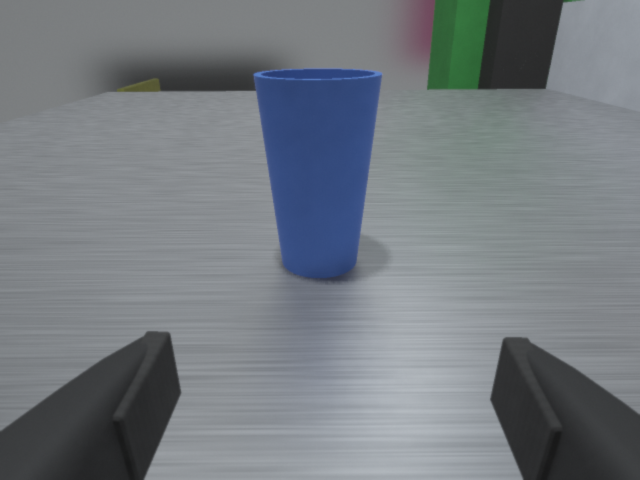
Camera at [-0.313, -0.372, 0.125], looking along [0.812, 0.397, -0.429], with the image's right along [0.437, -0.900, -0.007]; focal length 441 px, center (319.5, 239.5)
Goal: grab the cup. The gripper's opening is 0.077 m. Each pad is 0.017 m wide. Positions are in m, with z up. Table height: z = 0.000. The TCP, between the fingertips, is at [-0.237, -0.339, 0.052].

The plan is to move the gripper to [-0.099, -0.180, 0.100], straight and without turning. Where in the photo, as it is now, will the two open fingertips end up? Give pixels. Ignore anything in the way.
[122, 78] and [250, 78]

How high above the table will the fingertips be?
0.100 m

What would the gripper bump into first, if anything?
The cup

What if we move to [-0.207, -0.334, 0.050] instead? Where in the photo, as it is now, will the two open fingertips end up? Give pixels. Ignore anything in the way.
[233, 302] and [488, 306]

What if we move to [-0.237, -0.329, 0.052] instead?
[146, 352] and [452, 357]
